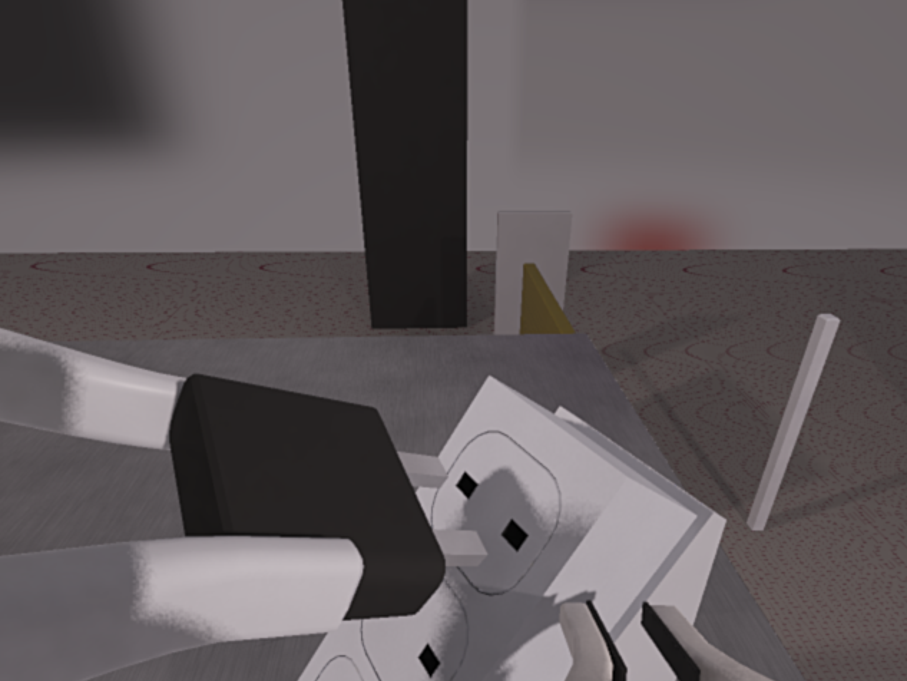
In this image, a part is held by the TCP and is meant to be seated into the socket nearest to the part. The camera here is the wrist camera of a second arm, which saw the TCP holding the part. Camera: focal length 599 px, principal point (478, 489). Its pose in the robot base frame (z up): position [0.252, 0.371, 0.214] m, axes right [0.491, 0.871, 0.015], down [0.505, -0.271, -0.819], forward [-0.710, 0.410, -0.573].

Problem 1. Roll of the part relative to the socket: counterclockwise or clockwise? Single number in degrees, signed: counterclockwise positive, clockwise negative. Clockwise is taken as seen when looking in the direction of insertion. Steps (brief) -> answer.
Across its tip, its midline runs from (436, 463) to (484, 560)
Matched to the socket, that would run from (428, 477) to (493, 546)
So it's rolled about 17° clockwise
Answer: -17
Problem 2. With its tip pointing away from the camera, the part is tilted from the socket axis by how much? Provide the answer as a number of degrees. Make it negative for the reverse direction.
-1
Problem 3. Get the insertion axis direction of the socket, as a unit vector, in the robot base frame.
[0.00, 0.80, -0.60]
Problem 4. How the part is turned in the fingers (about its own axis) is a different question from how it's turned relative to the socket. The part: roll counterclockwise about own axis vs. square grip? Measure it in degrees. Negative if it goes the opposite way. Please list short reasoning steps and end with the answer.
Across its tip, its midline runs from (436, 463) to (484, 560)
Square in the fingers, that would run from (428, 477) to (493, 546)
So it's rolled about 17° clockwise
Answer: -17
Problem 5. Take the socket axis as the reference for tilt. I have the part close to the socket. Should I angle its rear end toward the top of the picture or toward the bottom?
Top
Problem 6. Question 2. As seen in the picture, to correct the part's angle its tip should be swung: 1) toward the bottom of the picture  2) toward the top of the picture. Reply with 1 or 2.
1
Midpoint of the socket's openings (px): (489, 508)
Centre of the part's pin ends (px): (458, 509)
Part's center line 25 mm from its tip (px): (359, 502)
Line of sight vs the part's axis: 51°
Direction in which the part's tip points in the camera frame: [0.75, 0.08, 0.65]
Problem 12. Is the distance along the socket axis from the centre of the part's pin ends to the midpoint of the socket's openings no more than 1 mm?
No
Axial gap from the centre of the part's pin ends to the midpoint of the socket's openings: 9.1 mm
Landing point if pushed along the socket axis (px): (486, 519)
